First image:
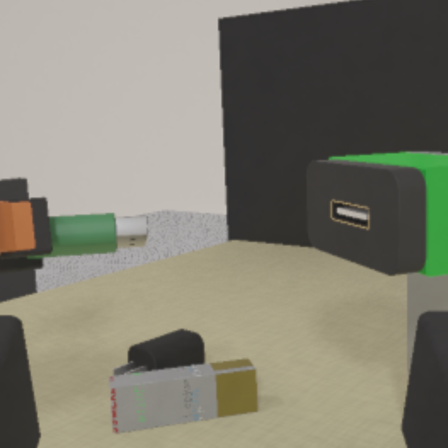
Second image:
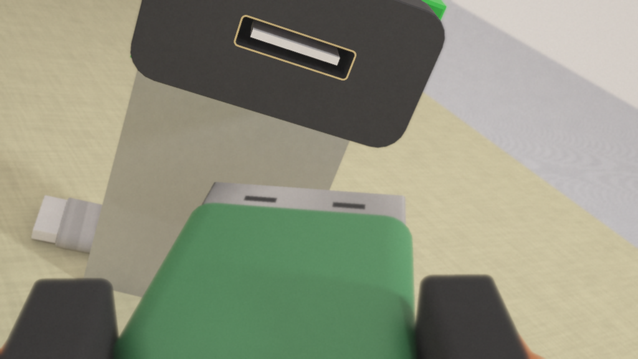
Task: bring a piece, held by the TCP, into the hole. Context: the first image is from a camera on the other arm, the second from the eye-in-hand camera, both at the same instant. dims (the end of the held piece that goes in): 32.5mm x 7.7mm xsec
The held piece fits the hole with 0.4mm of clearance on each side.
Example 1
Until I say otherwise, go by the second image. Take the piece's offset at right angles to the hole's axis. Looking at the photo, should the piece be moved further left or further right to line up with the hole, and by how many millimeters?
Further right, 0.9 mm

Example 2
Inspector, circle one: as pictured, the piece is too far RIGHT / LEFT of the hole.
Left

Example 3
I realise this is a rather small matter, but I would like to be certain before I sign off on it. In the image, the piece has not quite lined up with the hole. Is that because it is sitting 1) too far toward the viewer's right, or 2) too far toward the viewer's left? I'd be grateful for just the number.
2

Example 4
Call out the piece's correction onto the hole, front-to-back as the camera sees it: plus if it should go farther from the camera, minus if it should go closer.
+1.3 mm

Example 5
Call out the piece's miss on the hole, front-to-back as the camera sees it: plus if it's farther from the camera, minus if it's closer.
-1.3 mm

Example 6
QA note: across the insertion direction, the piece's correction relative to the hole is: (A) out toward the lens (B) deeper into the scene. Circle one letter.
B

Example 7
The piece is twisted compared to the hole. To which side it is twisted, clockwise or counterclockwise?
Counterclockwise

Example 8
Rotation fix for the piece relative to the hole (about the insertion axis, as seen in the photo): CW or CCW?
CW

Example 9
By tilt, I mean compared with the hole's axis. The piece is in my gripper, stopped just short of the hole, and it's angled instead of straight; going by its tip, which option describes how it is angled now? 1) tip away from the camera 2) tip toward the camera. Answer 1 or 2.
1

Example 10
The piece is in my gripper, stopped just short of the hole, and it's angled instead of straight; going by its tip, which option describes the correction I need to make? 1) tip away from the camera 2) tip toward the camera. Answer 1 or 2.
2

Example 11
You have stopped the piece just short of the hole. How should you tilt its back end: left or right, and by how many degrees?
Right, 9°

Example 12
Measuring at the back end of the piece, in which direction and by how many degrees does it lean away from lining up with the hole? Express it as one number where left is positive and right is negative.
+9°

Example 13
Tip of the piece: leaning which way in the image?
Right
